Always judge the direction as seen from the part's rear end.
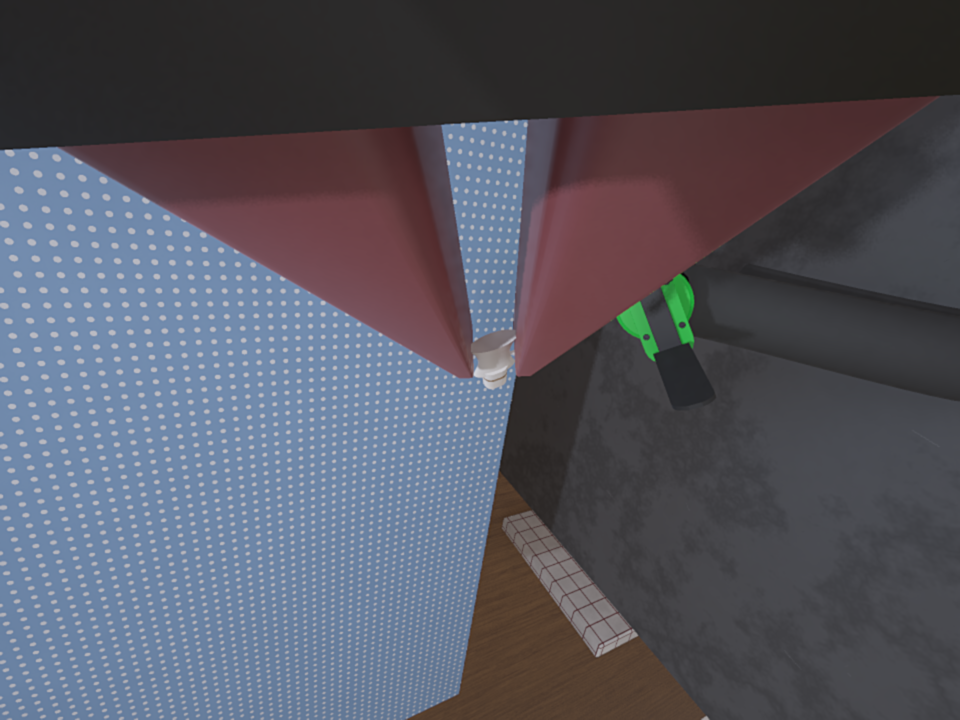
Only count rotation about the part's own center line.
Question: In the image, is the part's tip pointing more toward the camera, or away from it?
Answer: Away
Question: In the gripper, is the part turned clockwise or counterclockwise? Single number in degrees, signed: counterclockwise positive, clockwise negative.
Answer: 18
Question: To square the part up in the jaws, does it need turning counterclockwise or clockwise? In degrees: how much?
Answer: 18° clockwise
